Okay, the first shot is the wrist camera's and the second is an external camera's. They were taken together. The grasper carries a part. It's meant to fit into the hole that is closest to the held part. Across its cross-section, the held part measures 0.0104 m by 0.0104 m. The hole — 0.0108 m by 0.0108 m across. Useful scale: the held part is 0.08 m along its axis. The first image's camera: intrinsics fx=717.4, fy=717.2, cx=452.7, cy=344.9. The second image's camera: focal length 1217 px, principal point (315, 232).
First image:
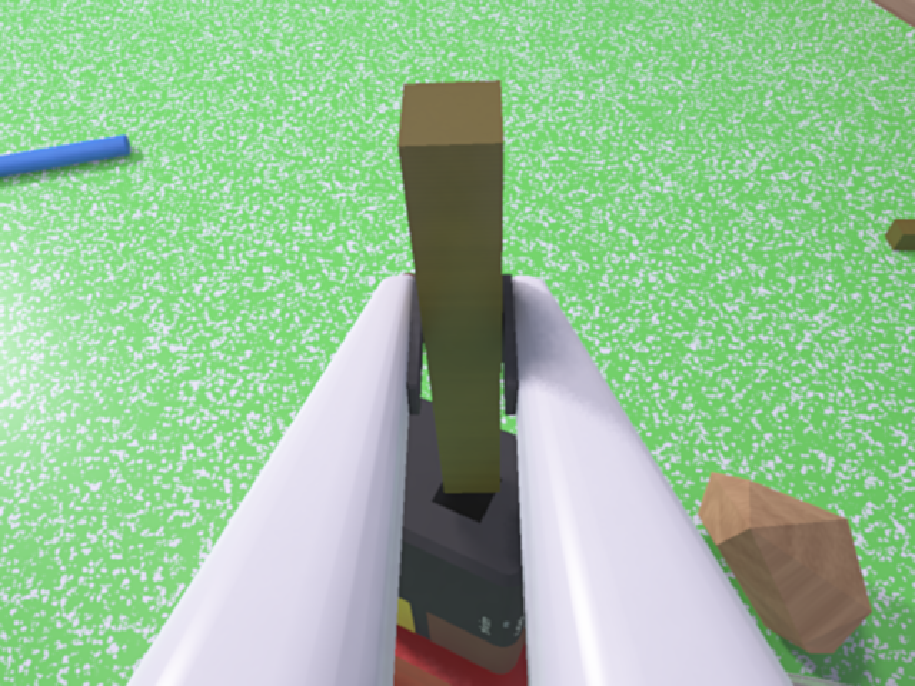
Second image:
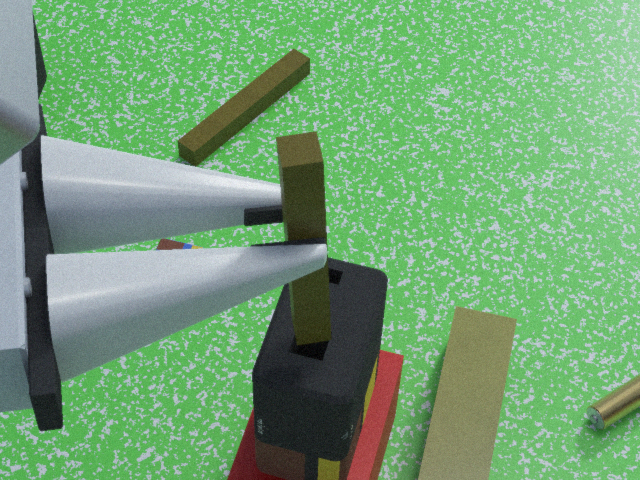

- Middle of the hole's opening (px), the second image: (310, 342)
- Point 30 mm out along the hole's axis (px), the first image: (466, 405)
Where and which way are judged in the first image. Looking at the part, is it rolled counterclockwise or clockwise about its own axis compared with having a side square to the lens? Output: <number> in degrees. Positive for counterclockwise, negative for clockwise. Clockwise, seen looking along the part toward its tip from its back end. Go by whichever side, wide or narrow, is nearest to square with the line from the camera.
-2.8
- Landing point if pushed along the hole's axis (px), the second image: (310, 344)
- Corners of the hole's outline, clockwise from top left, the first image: (455, 458), (502, 478), (480, 523), (431, 501)
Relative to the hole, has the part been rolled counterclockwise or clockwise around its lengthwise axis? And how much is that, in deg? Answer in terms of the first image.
Counterclockwise, 25.6 deg
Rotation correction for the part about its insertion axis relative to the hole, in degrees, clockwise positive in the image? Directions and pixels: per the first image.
+25.6
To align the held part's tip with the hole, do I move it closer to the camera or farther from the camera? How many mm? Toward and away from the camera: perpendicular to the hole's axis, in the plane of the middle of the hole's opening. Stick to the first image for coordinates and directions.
0 mm
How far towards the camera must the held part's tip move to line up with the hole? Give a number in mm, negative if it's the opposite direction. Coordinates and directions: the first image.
0
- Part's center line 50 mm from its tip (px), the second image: (304, 223)
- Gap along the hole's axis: 9 mm
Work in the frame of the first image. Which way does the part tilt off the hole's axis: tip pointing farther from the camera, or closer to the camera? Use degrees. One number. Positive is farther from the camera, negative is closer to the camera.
+2.8
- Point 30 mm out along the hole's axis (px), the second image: (311, 285)
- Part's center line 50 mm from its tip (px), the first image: (462, 298)
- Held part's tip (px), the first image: (472, 467)
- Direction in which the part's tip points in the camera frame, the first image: [0.05, 0.59, 0.80]
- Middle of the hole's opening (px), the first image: (467, 490)
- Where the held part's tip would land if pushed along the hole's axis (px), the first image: (472, 489)
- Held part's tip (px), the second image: (311, 328)
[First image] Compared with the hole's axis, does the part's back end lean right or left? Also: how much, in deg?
Left, 1.4 deg
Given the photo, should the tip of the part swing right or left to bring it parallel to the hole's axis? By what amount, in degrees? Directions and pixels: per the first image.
Left, 1.4 deg
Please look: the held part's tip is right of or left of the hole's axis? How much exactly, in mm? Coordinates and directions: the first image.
Right, 1 mm
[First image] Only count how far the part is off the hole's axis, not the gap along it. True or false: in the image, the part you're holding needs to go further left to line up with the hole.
True
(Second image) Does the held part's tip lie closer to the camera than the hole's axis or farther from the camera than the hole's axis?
Closer
